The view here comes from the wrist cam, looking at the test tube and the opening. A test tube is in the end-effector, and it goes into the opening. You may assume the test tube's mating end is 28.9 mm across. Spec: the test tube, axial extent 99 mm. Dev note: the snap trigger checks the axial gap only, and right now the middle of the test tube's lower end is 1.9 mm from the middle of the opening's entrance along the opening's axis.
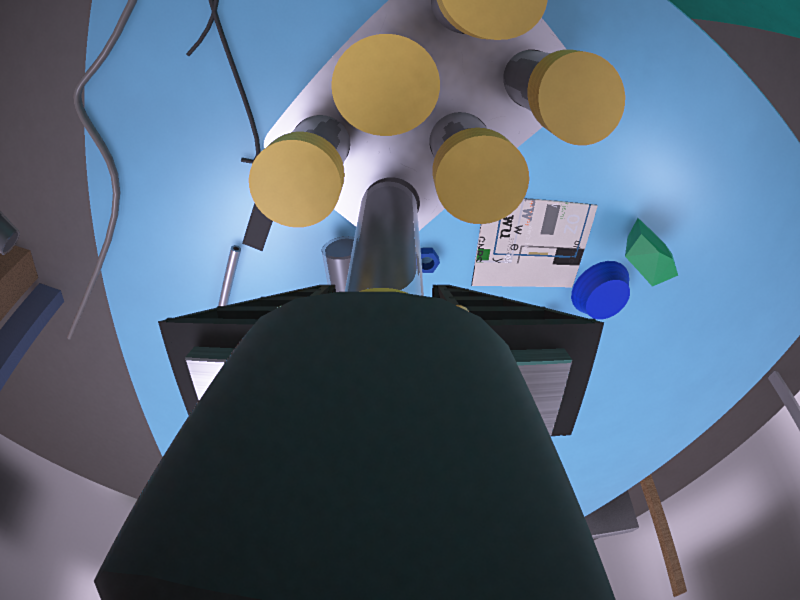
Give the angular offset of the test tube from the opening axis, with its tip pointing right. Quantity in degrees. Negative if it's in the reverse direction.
0.6
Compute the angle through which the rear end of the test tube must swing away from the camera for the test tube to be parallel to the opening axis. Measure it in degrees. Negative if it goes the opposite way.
-2.4
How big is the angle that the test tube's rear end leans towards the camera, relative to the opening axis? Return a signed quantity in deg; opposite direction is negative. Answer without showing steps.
-2.4
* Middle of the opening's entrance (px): [391, 204]
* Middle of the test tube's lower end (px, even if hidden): [388, 206]
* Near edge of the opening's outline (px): [391, 177]
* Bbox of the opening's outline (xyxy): [362, 177, 419, 228]
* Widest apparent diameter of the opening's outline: 57 px
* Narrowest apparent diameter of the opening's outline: 51 px
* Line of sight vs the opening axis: 24.6°
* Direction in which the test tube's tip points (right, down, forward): [0.00, -0.66, 0.75]
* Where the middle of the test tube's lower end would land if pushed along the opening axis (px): [388, 204]
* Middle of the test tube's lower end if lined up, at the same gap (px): [391, 205]
